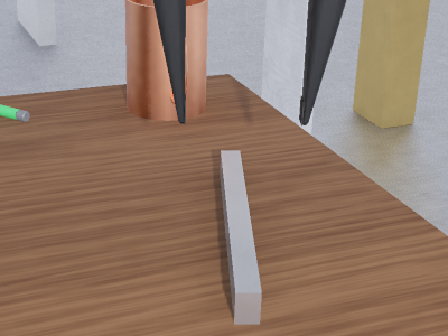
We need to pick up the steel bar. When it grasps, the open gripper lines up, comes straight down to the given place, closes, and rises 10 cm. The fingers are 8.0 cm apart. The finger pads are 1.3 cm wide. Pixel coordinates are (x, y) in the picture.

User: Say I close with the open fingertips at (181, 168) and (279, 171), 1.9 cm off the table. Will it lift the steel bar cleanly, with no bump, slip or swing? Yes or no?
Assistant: No
